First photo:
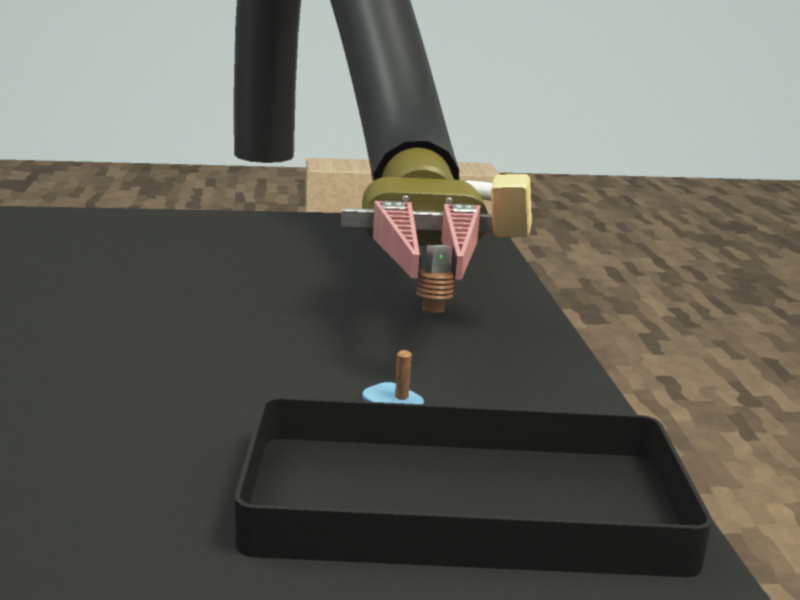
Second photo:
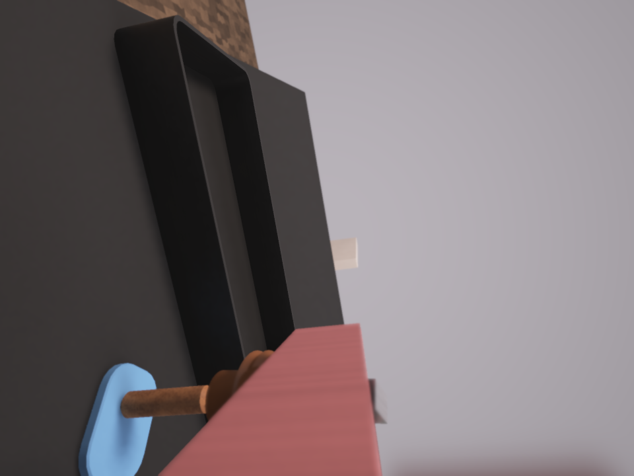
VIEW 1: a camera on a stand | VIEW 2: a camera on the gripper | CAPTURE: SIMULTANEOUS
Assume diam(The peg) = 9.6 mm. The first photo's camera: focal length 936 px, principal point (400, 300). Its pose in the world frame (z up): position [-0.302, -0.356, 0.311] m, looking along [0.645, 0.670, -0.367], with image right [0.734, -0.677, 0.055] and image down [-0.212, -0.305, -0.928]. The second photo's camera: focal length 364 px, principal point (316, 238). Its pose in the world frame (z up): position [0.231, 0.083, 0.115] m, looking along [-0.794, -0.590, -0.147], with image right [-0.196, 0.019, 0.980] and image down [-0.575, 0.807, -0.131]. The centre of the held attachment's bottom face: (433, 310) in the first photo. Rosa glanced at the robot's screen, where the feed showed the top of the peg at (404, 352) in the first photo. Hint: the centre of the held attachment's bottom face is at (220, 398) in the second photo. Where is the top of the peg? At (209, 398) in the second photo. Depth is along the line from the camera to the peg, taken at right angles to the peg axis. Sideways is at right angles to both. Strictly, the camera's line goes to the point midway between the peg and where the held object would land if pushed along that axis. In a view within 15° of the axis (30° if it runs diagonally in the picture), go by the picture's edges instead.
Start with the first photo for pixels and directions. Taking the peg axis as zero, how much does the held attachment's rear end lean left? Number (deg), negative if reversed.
-1
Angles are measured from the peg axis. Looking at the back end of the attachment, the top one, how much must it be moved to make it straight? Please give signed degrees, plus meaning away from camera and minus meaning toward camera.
-10°
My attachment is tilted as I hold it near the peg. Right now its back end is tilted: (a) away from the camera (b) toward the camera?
a
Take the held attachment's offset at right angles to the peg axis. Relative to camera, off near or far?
Far
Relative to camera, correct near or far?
Near
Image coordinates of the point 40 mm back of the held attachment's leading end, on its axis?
(438, 253)
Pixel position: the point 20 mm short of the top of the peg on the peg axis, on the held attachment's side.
(406, 325)
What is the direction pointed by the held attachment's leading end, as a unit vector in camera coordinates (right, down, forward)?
[-0.07, 0.98, 0.21]
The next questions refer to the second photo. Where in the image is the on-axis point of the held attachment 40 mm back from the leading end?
(361, 401)
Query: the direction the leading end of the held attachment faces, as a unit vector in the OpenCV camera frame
[-0.94, 0.12, 0.31]
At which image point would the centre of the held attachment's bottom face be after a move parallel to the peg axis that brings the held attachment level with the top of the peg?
(155, 402)
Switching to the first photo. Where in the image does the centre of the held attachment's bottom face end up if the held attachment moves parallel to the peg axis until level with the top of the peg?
(431, 336)
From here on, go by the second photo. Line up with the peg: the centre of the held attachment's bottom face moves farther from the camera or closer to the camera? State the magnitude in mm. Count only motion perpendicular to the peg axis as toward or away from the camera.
farther, 33.9 mm
